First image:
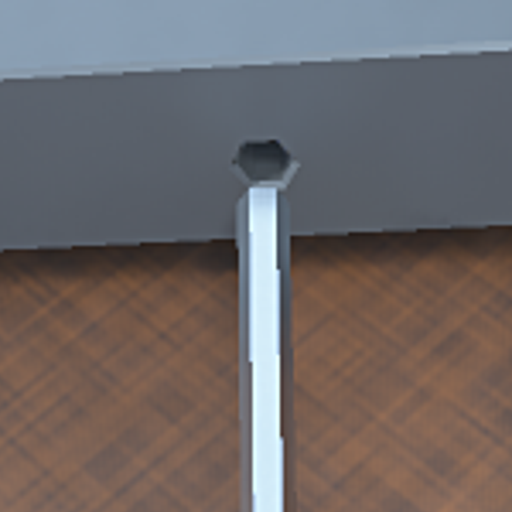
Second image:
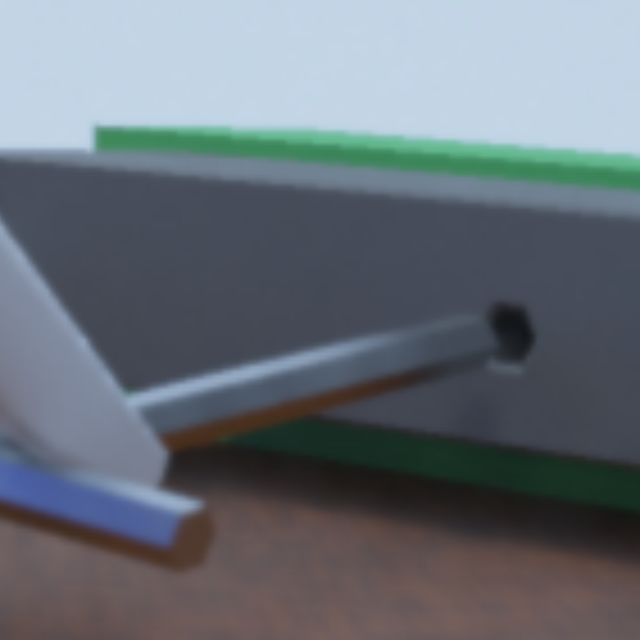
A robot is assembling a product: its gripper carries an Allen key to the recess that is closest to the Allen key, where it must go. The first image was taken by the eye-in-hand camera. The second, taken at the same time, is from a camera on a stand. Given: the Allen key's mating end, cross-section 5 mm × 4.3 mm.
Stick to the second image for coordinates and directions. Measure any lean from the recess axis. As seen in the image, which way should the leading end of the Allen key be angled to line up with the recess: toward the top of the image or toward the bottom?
bottom
